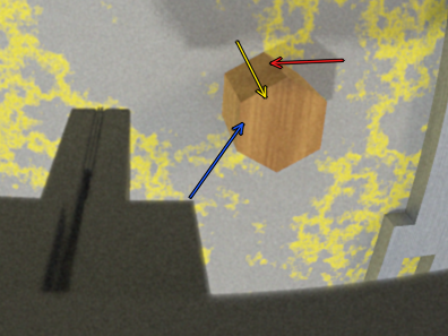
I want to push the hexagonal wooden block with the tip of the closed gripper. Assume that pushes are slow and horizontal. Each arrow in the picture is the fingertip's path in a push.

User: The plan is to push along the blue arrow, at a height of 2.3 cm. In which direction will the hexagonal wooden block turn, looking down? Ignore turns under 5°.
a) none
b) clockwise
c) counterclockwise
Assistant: b
